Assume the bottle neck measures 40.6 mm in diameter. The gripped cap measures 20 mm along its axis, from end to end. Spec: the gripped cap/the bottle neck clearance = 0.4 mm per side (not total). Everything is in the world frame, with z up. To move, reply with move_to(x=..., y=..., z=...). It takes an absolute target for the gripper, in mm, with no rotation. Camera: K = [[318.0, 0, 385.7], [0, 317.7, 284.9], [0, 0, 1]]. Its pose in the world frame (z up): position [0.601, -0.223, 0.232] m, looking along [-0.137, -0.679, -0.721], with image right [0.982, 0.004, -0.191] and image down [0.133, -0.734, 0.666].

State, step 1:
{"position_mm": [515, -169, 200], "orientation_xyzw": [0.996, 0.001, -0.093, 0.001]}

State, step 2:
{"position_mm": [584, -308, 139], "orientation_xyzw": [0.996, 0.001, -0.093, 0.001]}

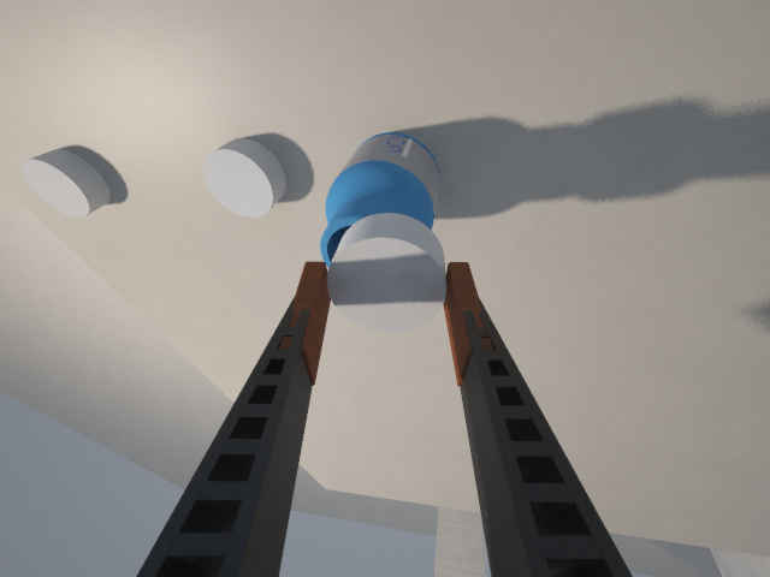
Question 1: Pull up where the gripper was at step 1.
[515, -169, 200]
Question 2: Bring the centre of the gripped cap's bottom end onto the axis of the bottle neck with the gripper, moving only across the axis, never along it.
move_to(x=570, y=-311, z=139)
